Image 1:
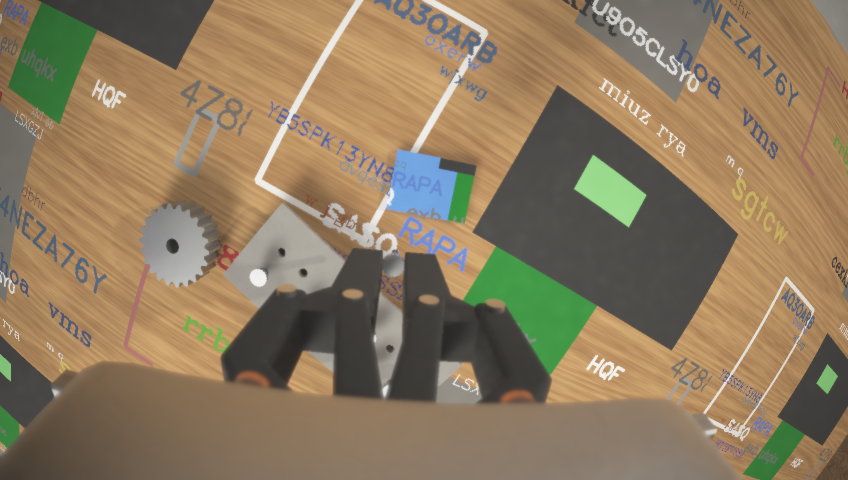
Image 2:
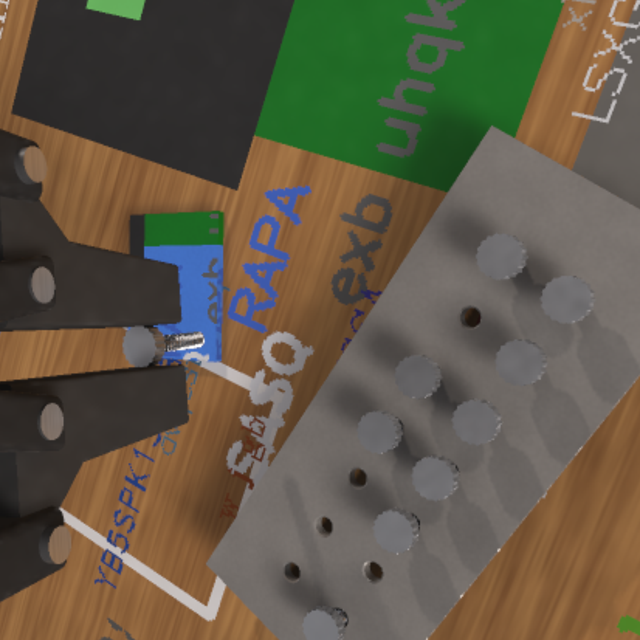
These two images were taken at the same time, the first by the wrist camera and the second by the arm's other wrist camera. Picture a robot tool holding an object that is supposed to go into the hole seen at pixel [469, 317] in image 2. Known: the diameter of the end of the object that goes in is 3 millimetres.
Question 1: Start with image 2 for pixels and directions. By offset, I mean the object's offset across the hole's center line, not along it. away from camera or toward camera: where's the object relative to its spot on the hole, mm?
away from camera, 45 mm

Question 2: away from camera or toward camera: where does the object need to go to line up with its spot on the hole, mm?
toward camera, 45 mm

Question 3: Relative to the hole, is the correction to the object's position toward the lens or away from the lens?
Toward the lens

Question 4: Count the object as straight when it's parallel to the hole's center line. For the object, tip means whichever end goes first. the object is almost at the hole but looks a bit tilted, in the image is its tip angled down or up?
its tip is angled up.

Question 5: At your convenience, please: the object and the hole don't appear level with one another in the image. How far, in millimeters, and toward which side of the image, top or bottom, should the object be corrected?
Toward the top, 1 mm
